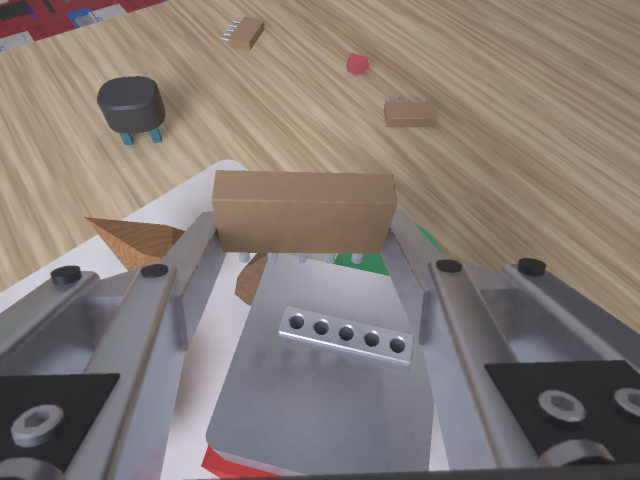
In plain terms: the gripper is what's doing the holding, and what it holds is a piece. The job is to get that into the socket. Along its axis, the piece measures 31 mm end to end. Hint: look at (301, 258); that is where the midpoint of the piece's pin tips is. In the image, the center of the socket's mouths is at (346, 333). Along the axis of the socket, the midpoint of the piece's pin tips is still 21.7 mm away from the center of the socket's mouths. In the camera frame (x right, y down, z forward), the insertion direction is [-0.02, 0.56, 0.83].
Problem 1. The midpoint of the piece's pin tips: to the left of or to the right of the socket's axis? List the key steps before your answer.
Lower end at (301, 258), socket at (346, 333)
Gap along the axis ≈ 21.7 mm
Pushed straight in, it lands at (302, 293)
Its miss has a component of 47.2 px left
Scale that way ≈ 3.13 px/mm
Offset = 47.2 / 3.13 = 15.1 mm
So: left

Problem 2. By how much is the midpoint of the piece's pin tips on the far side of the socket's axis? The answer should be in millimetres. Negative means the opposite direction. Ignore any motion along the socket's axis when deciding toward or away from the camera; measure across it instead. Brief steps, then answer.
Lower end at (301, 258), socket at (346, 333)
Gap along the axis ≈ 21.7 mm
Pushed straight in, it lands at (302, 293)
Its miss has a component of 35.8 px to the far side
Scale that way ≈ 2.89 px/mm
Offset = 35.8 / 2.89 = 12.4 mm
So: 12.4

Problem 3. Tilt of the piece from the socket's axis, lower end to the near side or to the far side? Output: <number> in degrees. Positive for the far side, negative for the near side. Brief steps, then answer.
Lower end at (301, 258)
30 mm back along its center line: (305, 190)
If it were straight, that would be at (299, 189)
The difference has a component of 0.1 px to the near side
At about 3.35 px/mm, that's 0.1 / 3.35 = 0.0 mm
Its upper end leans asin(0.0 / 30) = 0° that way
So: 0

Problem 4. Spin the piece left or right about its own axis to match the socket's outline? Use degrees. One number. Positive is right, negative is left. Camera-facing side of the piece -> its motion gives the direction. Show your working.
Across its lower end, its midline runs from (239, 258) to (361, 259)
Matched to the socket, that would run from (242, 244) to (361, 273)
So it's rolled about 15° right
So: -15

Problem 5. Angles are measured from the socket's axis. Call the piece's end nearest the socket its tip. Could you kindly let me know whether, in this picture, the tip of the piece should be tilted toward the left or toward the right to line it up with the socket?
The tip should be tilted toward the right.

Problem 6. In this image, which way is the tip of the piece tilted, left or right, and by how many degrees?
Left, 3 degrees

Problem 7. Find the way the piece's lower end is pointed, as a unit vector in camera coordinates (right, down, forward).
[-0.07, 0.56, 0.83]

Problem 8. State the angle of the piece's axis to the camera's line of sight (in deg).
31°
